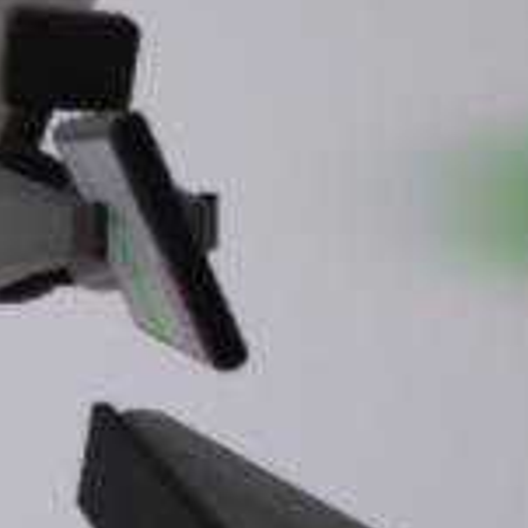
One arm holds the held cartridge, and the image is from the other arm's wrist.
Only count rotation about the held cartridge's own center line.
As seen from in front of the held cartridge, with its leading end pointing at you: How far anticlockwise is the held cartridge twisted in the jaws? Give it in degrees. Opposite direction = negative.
24
